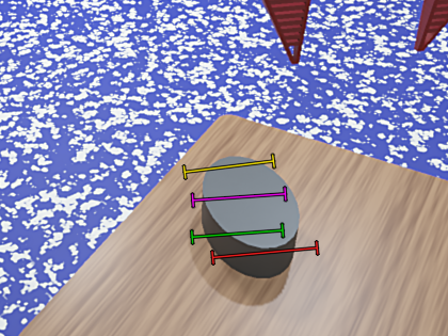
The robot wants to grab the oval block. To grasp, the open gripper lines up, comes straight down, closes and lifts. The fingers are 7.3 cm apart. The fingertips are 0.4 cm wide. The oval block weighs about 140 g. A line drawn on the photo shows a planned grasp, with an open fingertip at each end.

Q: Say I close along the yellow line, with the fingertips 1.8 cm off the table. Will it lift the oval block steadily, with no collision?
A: No
